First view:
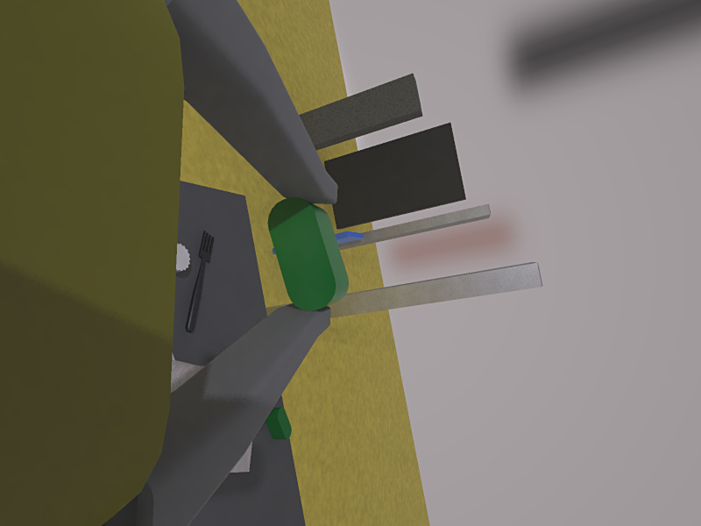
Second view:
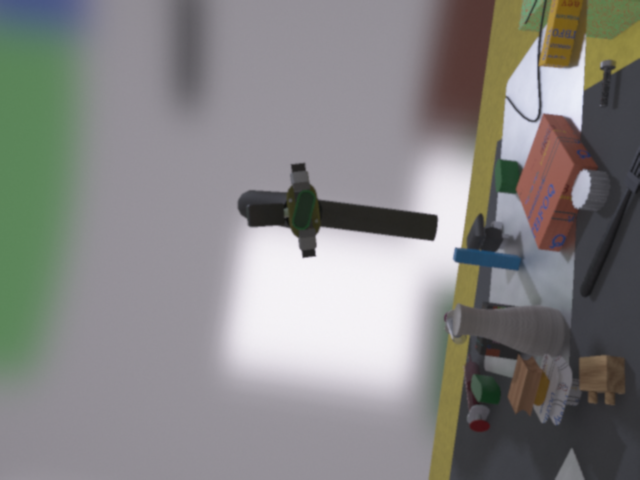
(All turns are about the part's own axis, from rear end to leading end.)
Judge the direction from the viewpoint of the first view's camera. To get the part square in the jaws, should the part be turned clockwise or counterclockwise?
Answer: clockwise
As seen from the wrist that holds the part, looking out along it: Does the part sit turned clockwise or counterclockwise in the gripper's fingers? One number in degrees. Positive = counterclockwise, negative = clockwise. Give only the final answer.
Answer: 21
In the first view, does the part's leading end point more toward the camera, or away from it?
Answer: away
